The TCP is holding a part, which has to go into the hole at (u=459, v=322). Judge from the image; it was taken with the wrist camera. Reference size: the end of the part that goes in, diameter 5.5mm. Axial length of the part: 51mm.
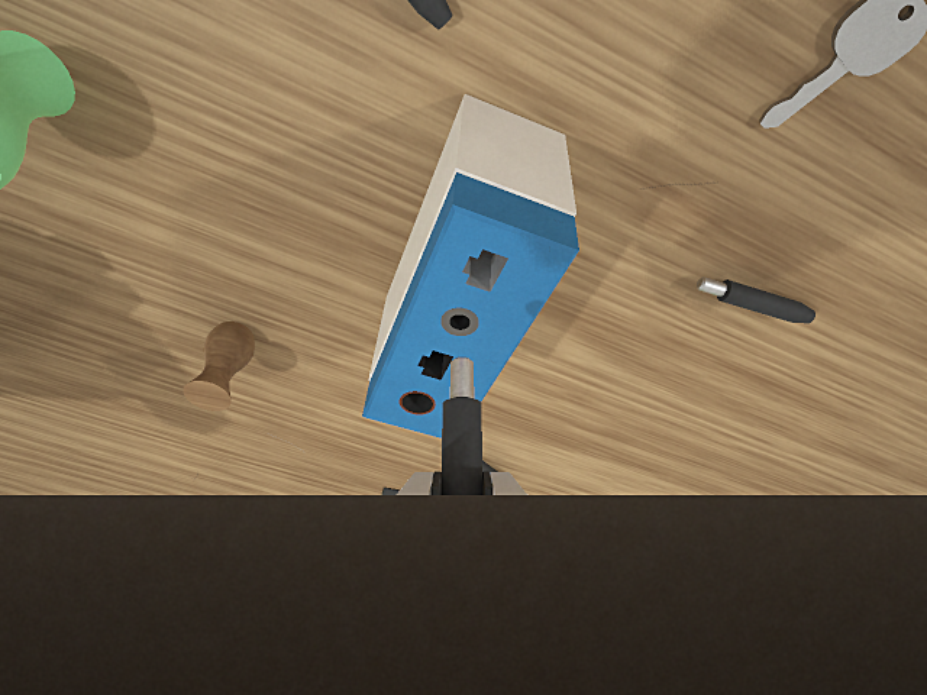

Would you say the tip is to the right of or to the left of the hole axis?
Right
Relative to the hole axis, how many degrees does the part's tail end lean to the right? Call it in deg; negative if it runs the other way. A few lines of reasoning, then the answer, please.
Tip at [462, 360]
20 mm back along its center line: [462, 442]
If it were straight, that would be at [457, 428]
The difference has a component of 6.4 px to the right
At about 4.63 px/mm, that's 6.4 / 4.63 = 1.4 mm
Its tail end leans asin(1.4 / 20) = 4° that way, so its tip points to the left
Answer: 4
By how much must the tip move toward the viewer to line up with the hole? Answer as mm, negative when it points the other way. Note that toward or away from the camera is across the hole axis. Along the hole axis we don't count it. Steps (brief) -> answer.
Tip at [462, 360], hole at [459, 322]
Gap along the axis ≈ 29.8 mm
Pushed straight in, it lands at [467, 280]
Its miss has a component of 42.2 px toward the viewer
Scale that way ≈ 2.72 px/mm
Offset = 42.2 / 2.72 = 15.5 mm
Answer: -15.5
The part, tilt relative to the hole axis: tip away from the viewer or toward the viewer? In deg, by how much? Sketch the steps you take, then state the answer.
Tip at [462, 360]
20 mm back along its center line: [462, 442]
If it were straight, that would be at [457, 428]
The difference has a component of 18.1 px away from the viewer
At about 2.78 px/mm, that's 18.1 / 2.78 = 6.5 mm
Its tail end leans asin(6.5 / 20) = 19° that way, so its tip points toward the viewer
Answer: Toward, 19°
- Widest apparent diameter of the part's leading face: 16 px
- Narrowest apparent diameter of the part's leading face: 7 px
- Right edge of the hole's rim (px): [470, 323]
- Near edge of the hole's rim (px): [460, 314]
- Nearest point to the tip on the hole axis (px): [453, 401]
